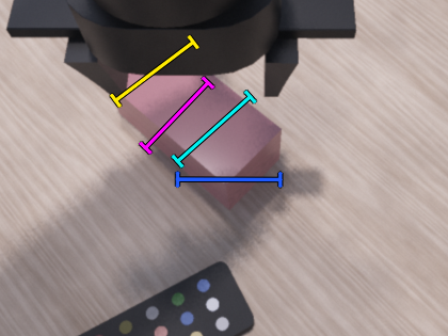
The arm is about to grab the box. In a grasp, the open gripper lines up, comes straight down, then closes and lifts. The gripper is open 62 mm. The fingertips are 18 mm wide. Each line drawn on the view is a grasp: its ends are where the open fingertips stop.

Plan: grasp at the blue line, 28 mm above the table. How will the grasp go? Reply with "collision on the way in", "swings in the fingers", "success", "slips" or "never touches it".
slips
